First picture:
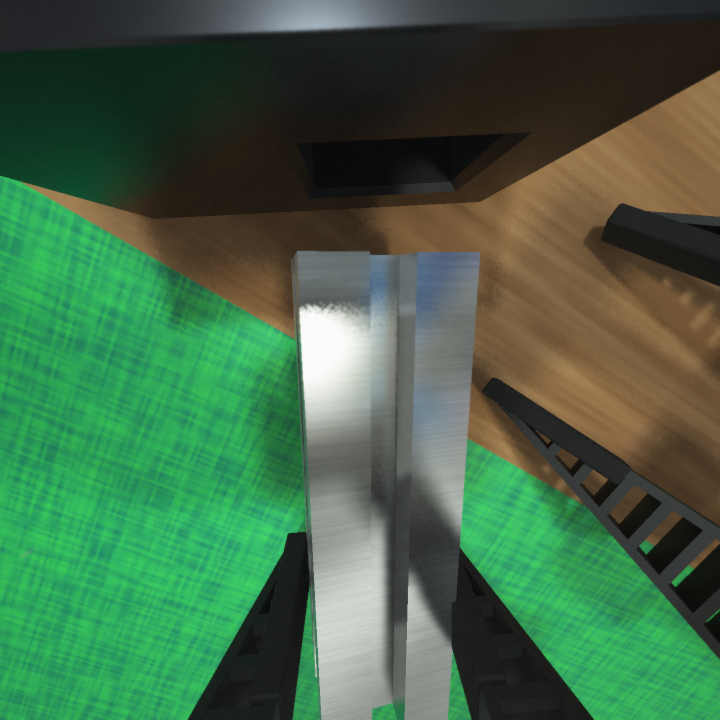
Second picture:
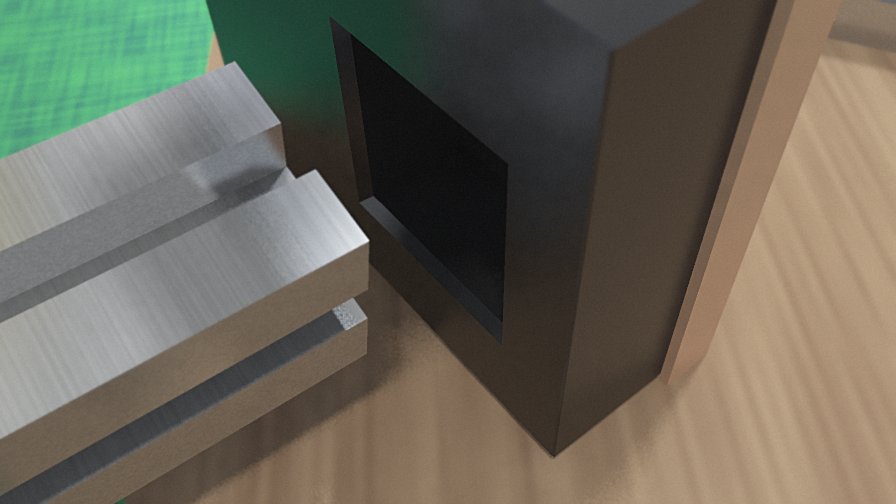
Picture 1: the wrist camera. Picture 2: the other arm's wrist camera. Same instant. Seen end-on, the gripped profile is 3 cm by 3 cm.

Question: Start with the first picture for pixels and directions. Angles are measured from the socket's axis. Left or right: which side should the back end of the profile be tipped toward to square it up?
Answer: Right
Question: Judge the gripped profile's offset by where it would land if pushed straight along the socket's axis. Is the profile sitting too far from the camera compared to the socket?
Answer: No
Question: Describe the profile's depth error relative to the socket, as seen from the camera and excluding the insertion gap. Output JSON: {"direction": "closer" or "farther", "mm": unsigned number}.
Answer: {"direction": "closer", "mm": 0.8}
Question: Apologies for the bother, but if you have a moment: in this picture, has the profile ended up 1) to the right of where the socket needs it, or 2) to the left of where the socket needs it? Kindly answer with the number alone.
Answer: 2
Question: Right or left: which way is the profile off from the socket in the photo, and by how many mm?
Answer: Left, 4.7 mm
